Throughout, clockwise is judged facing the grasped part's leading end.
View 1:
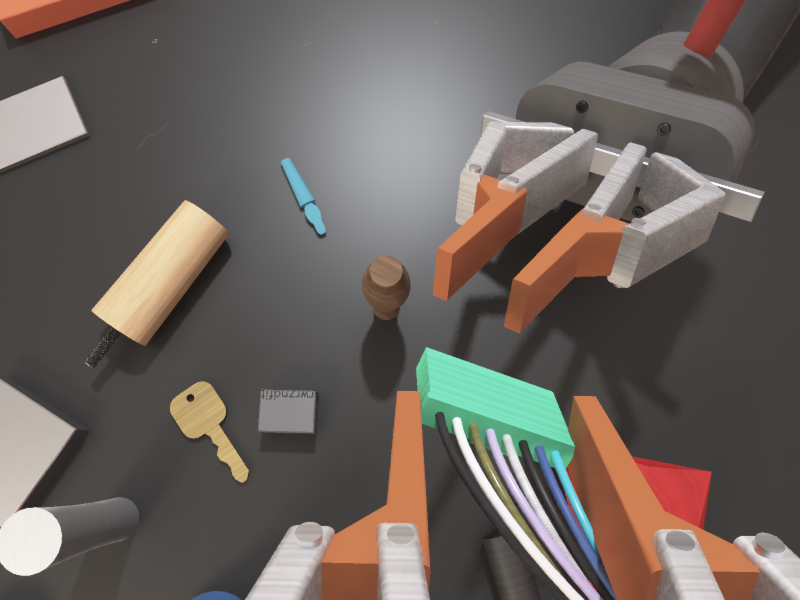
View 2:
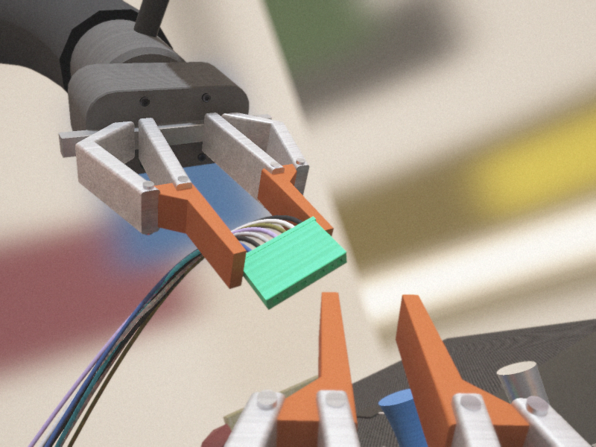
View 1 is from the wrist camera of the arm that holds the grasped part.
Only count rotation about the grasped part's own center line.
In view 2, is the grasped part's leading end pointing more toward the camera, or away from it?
toward

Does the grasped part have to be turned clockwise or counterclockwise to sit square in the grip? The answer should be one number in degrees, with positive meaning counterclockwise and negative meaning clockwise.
-20
